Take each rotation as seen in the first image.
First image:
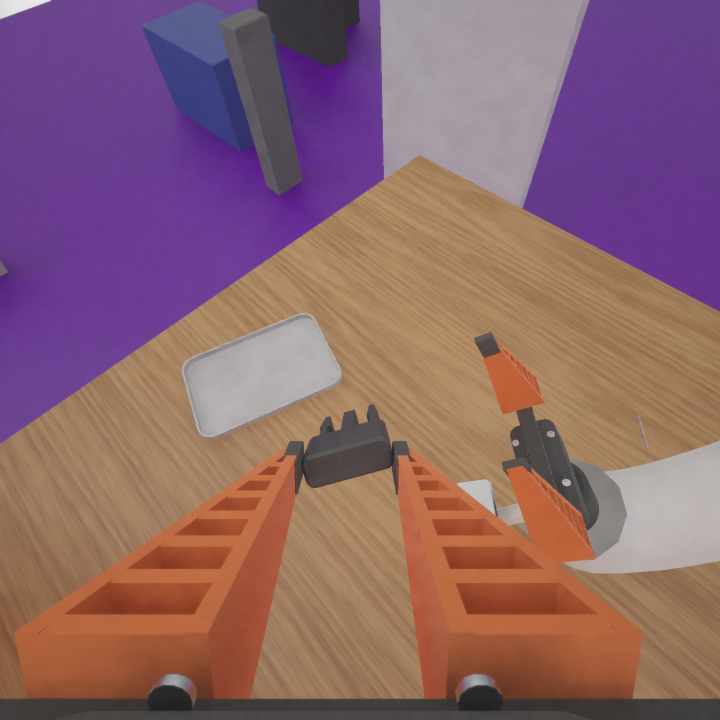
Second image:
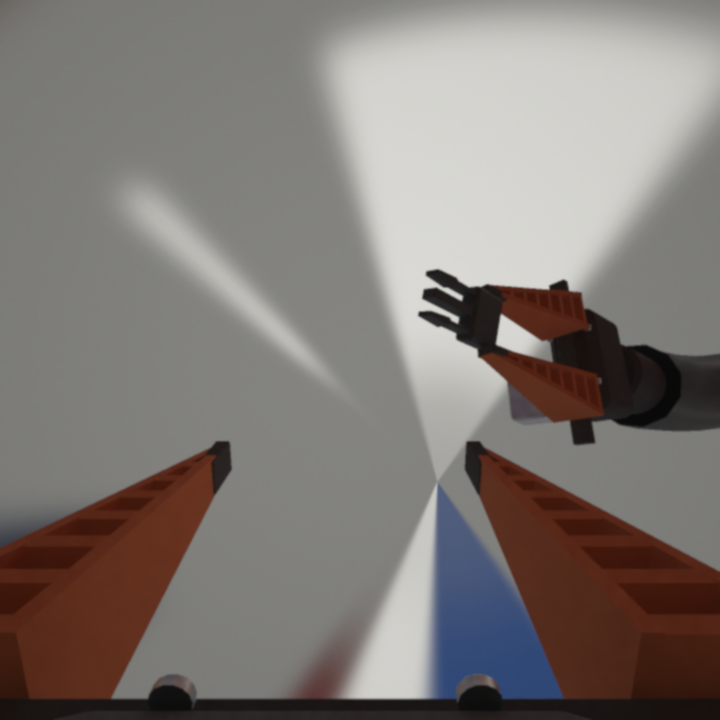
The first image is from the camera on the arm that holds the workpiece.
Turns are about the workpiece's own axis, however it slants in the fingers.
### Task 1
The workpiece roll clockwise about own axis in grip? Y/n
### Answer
No
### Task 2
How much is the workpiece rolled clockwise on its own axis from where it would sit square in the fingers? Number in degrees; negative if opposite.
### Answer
-16.0
